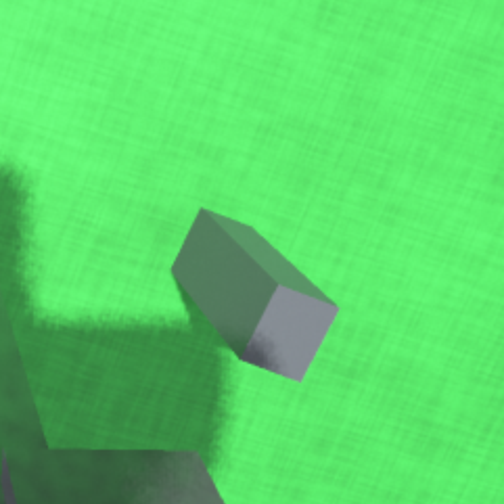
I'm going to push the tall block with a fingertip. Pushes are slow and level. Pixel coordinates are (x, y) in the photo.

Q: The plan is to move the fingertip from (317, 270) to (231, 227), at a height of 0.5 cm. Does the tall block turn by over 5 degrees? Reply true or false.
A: true
